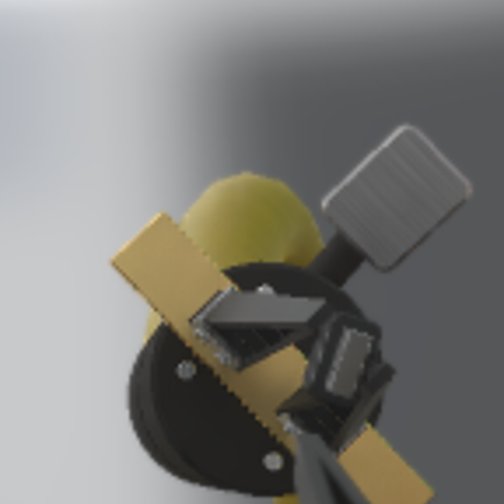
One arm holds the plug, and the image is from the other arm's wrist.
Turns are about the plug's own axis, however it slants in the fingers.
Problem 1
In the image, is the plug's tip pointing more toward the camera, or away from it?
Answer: Toward

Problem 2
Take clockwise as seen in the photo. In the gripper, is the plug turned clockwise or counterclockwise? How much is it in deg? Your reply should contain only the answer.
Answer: Counterclockwise, 28°

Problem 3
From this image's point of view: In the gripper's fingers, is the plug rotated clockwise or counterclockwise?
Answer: Counterclockwise
